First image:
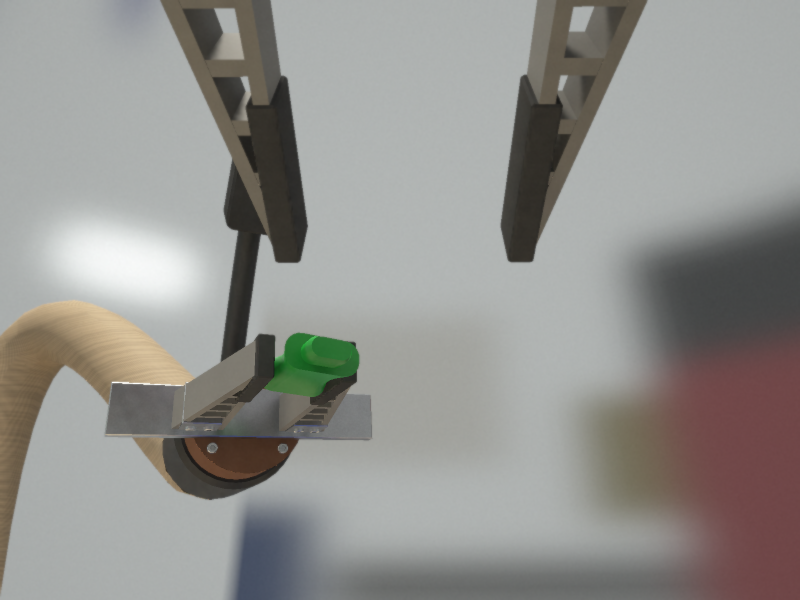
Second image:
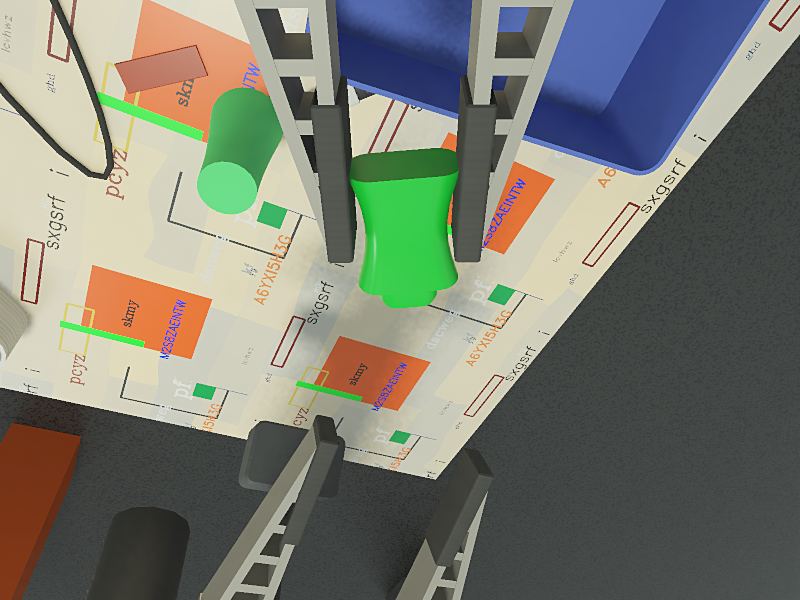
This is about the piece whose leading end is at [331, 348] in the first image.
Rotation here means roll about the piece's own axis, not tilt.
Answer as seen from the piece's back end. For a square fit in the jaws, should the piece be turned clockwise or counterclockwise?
Clockwise
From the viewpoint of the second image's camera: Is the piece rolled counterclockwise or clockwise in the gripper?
Counterclockwise
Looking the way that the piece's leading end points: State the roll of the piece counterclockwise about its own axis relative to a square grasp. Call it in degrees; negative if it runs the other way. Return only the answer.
5
